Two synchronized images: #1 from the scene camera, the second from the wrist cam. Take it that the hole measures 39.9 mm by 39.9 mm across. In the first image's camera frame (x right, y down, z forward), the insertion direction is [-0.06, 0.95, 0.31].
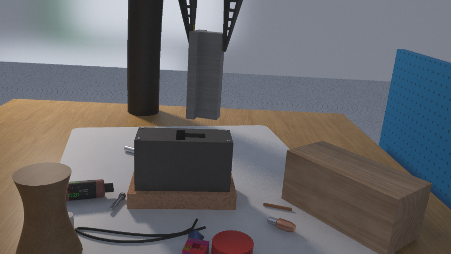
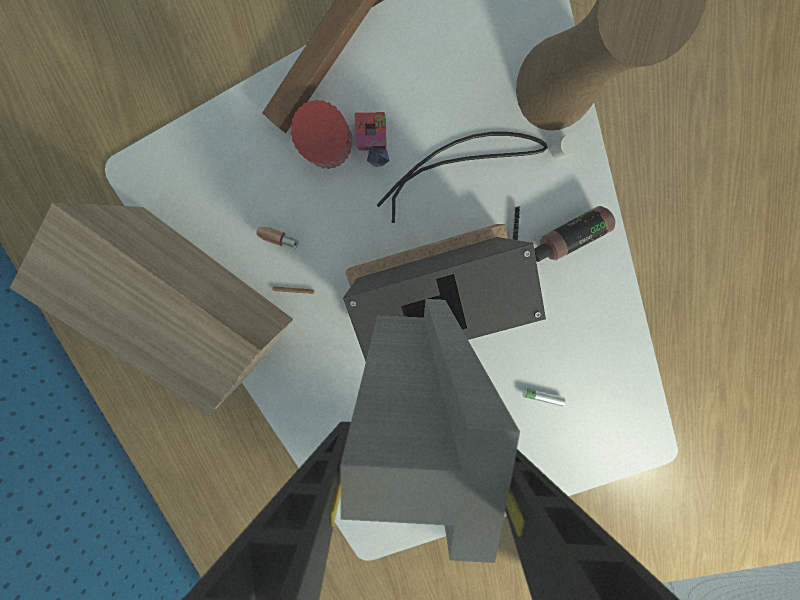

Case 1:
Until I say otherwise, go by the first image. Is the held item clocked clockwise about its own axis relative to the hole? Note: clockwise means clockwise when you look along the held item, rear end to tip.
yes
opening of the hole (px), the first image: (190, 135)
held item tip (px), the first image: (204, 116)
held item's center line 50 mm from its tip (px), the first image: (206, 80)
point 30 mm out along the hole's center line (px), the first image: (191, 114)
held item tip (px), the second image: (409, 329)
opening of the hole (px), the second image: (432, 309)
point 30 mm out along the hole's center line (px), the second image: (437, 324)
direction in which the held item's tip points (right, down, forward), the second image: [0.02, -0.27, 0.96]
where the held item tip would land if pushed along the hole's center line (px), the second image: (407, 315)
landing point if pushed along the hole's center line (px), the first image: (203, 135)
